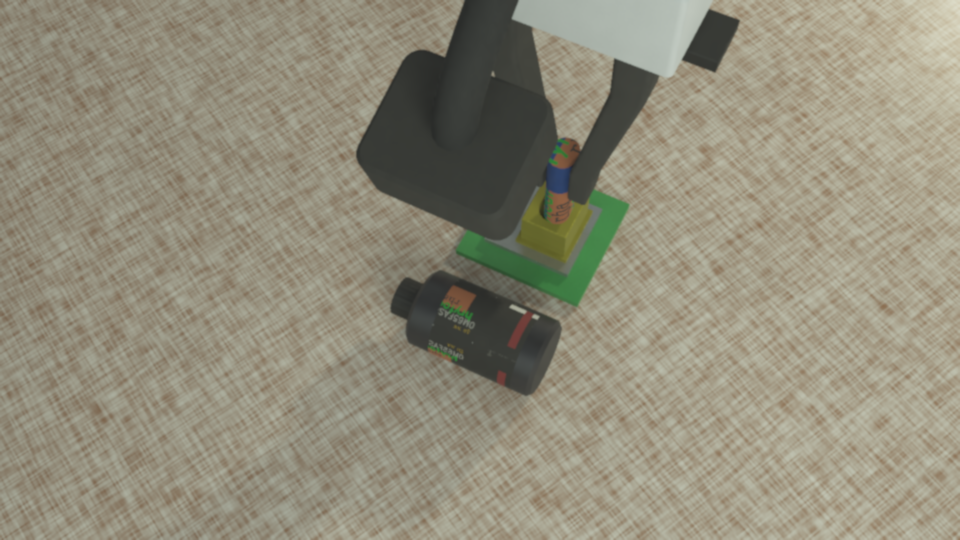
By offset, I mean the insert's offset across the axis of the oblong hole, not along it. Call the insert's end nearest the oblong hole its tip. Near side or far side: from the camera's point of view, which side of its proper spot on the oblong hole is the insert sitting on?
Near side
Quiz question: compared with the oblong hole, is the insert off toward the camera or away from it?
Toward it
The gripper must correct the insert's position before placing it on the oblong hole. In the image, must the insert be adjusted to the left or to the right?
To the left
